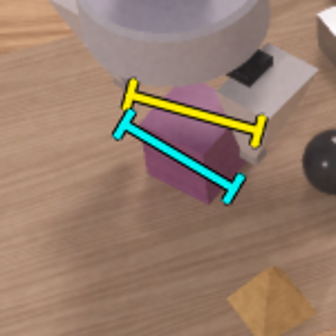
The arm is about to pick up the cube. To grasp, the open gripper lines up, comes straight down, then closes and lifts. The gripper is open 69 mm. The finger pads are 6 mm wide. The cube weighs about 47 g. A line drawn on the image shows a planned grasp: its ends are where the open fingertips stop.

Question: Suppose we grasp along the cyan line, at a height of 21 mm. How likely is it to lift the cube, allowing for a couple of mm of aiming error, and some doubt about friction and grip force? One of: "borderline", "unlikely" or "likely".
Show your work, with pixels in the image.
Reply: Open fingertips: [124, 124] and [233, 188]
Way in: clear.
The fingers overlap it by 16 mm from their tips.
Width at the pads: 37 mm
Once gripped, the pads press on it head-on.
Weight: about 47 g
Center of mass: [196, 139], 16 mm horizontally from the middle of where it's gripped
The pads can hold that.
Answer: likely
